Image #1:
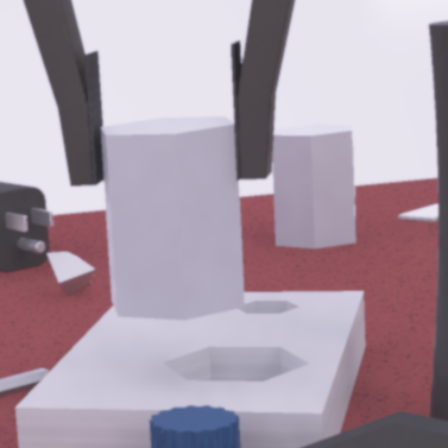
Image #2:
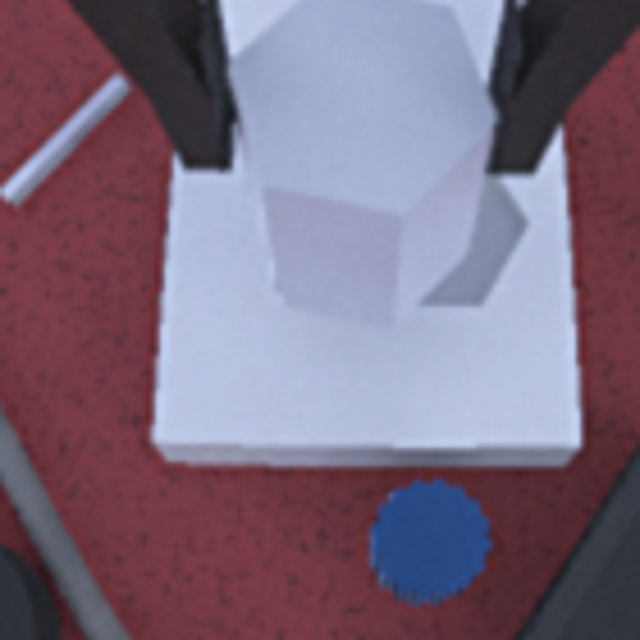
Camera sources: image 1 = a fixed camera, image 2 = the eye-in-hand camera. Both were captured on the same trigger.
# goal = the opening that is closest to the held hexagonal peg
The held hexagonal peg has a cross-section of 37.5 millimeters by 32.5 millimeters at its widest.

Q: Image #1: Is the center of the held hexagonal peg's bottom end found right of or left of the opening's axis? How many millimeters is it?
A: 14 mm left
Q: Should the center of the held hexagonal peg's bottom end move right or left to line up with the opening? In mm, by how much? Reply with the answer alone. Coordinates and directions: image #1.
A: 14 mm right
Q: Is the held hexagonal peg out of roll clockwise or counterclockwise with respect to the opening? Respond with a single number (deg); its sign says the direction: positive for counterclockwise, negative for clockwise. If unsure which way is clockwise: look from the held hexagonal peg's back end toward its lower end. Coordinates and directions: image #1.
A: -12.5
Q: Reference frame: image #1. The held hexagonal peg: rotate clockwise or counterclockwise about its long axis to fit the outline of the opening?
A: Counterclockwise
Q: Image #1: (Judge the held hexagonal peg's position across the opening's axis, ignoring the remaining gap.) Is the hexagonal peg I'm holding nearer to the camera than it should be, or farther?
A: It's nearer than it should be.
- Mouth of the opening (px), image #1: (235, 363)
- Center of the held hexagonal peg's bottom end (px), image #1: (176, 303)
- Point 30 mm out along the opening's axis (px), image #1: (229, 254)
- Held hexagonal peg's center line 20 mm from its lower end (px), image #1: (172, 229)
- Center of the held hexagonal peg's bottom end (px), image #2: (358, 230)
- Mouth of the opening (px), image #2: (427, 221)
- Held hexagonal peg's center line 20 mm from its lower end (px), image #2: (359, 179)
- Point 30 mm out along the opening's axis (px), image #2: (437, 149)
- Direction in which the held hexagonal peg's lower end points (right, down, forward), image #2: [-0.02, 0.43, 0.90]
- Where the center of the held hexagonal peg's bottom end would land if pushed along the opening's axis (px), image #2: (358, 270)
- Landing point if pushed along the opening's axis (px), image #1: (180, 372)
